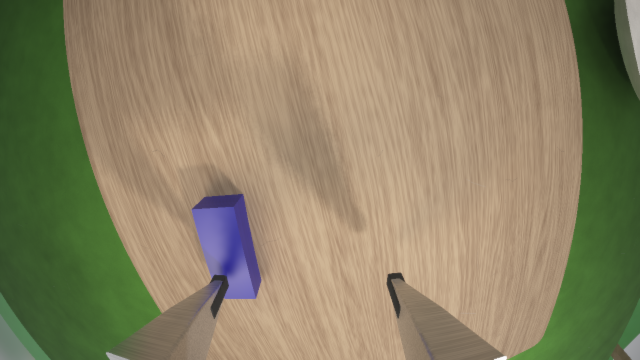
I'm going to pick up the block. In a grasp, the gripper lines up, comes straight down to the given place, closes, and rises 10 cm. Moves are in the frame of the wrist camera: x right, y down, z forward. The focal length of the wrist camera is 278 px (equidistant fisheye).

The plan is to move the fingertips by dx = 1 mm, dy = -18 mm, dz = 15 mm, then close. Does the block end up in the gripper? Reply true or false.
false

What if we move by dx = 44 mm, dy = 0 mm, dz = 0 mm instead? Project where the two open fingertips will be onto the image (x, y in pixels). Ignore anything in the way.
(303, 284) and (456, 273)

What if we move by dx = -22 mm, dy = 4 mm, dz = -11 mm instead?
(186, 291) and (349, 296)

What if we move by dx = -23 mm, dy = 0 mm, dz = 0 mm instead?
(193, 277) and (347, 280)

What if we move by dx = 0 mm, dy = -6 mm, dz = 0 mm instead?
(227, 271) and (387, 269)

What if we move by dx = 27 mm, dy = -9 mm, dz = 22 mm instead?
(278, 257) and (419, 251)

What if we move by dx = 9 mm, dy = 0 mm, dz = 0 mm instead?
(242, 281) and (401, 278)
